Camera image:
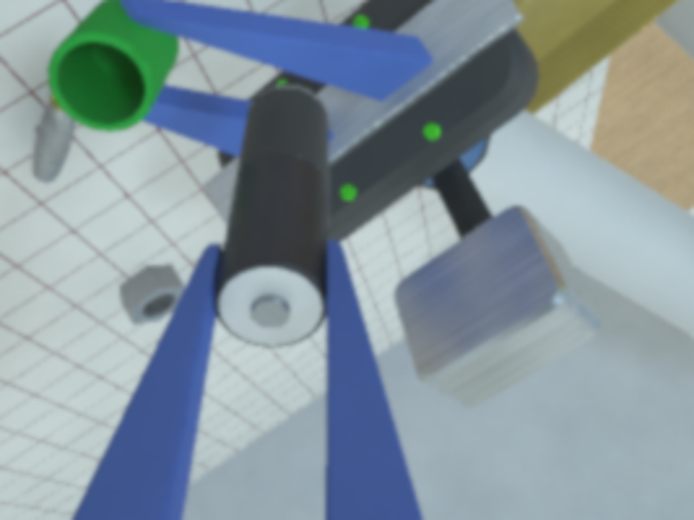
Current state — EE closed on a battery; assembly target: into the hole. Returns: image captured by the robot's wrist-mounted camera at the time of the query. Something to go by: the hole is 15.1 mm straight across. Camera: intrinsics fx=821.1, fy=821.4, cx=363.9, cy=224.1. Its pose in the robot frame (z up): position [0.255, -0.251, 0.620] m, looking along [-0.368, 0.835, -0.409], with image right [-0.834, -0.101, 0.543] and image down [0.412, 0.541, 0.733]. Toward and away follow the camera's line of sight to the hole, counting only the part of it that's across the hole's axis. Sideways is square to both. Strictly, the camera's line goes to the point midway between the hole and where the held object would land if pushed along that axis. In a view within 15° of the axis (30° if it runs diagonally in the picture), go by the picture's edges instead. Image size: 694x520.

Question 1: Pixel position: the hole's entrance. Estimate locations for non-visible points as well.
[101, 84]

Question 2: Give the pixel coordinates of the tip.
[288, 119]

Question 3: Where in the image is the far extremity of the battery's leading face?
[271, 151]

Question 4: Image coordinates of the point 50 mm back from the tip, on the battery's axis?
[270, 307]

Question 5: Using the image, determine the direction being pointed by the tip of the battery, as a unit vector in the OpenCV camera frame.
[-0.03, -0.58, 0.82]

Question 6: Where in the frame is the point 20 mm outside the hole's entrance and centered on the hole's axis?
[66, 133]

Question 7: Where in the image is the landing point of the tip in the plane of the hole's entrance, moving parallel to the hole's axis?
[288, 118]

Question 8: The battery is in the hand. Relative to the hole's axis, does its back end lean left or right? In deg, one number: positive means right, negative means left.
3

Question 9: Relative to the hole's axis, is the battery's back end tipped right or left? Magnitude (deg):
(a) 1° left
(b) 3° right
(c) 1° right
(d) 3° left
b

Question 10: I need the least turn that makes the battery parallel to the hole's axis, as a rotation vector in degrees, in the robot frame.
[4, 2, -2]

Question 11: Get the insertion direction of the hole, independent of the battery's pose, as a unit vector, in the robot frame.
[-0.52, 0.44, -0.74]

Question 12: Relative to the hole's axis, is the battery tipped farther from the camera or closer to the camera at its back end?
Farther

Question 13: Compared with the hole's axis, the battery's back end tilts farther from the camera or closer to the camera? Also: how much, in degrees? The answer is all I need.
Farther, 3°

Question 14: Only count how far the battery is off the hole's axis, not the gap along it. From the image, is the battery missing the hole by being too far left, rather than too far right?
No

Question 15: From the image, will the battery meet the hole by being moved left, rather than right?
Yes
